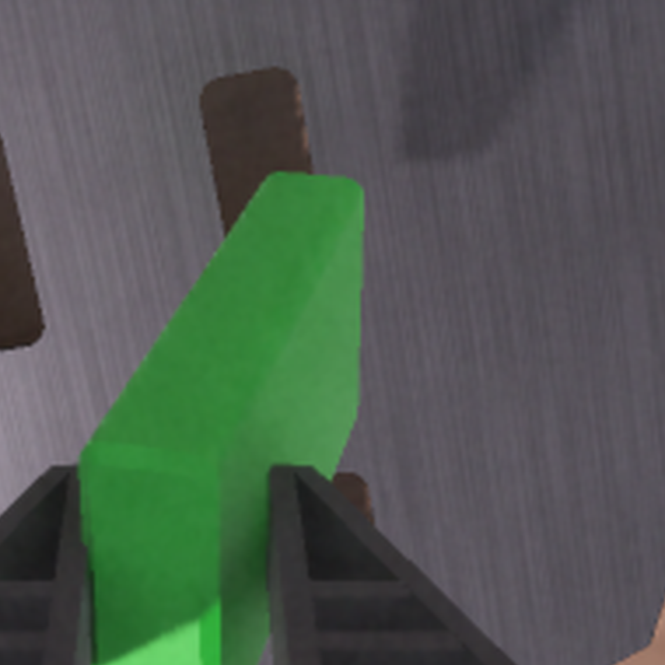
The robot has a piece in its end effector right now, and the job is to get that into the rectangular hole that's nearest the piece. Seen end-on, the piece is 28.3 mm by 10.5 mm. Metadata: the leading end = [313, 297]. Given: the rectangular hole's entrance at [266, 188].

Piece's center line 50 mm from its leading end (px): [180, 556]
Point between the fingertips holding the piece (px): [181, 518]
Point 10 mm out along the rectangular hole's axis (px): [268, 208]
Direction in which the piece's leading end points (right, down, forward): [0.28, -0.41, 0.87]
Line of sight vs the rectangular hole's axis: 14°
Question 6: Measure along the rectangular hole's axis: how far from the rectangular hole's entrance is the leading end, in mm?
Unclear when looking along the axis: about 37 to 60 mm. A side view would help.
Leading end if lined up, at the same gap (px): [279, 285]
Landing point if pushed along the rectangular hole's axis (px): [294, 199]
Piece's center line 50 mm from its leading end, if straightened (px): [352, 498]
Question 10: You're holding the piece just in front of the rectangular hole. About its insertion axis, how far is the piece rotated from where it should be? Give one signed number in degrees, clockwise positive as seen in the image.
+11°
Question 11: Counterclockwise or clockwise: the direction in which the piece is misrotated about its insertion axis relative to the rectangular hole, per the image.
clockwise
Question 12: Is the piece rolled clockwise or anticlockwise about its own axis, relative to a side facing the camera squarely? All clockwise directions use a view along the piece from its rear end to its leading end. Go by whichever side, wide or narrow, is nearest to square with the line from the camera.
Anticlockwise
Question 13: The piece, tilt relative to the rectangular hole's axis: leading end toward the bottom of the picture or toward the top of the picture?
Up
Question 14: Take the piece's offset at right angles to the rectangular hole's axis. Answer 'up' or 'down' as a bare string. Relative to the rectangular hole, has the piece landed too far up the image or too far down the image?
down
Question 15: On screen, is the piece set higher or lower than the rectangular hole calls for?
lower
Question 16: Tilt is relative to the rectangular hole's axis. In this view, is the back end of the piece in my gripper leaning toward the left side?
Yes
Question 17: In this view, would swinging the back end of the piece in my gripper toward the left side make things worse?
Yes
